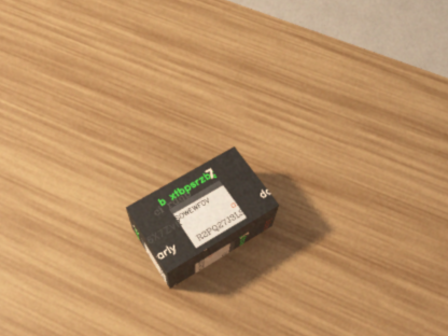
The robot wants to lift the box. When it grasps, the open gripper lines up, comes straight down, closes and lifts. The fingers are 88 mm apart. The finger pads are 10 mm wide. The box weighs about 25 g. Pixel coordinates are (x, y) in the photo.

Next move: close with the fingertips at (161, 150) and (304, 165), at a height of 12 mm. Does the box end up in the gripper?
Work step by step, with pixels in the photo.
Way in: clear.
The fingers overlap it by 20 mm from their tips.
They meet a corner or a slope.
That's too steep for friction to hold.
Answer: No.
